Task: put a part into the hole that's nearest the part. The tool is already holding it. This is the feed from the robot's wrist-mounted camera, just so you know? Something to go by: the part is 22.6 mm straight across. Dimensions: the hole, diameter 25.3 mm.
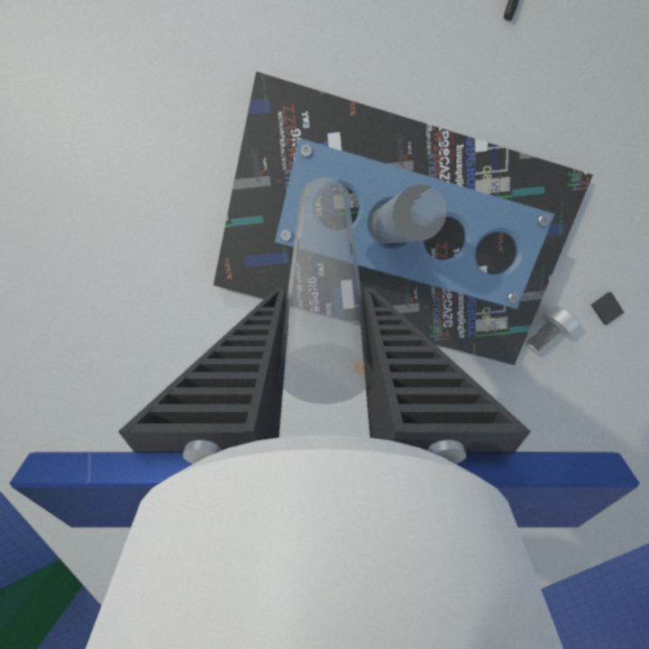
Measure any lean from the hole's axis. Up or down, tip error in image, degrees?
Up 30°

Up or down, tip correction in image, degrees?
Down 30°

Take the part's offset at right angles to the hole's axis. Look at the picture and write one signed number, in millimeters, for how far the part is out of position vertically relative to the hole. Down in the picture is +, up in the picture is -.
+2.0 mm

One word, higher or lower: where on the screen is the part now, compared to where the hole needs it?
lower

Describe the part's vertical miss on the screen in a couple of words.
Too far down

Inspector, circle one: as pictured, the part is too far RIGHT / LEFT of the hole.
Left

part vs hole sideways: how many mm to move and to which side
7.8 mm, right

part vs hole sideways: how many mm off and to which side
7.8 mm, left
